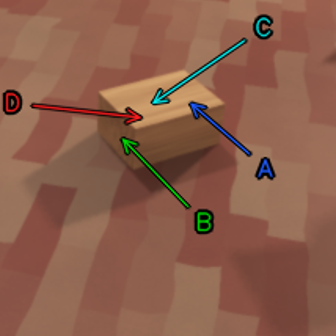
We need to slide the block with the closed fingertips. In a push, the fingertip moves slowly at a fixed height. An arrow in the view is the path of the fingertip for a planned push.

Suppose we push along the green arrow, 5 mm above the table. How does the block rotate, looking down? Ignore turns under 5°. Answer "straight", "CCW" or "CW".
CW
